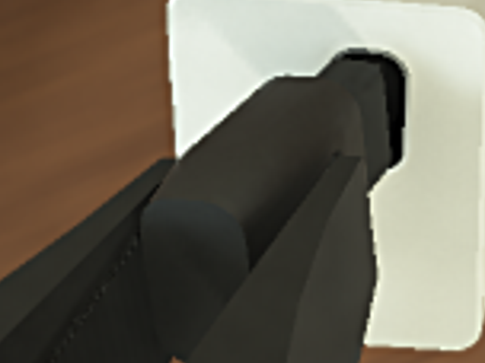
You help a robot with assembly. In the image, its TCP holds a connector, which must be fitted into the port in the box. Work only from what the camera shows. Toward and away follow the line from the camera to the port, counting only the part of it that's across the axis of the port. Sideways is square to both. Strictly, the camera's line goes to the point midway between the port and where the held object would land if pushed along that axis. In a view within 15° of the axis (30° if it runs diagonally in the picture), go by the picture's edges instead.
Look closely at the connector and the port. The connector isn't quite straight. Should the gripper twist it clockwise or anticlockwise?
clockwise

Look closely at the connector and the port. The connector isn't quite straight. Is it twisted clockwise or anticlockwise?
anticlockwise

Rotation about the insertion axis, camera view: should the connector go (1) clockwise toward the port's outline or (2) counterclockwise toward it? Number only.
1

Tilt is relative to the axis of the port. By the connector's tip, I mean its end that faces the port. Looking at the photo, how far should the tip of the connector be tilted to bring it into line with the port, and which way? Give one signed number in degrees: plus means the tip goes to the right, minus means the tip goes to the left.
-10.2°

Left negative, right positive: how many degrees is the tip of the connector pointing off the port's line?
10.2°

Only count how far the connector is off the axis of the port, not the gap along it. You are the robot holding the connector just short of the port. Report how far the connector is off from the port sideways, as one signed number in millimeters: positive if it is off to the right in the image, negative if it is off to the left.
-0.7 mm

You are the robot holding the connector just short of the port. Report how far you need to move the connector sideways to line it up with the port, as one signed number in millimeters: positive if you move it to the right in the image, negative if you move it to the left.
+0.7 mm
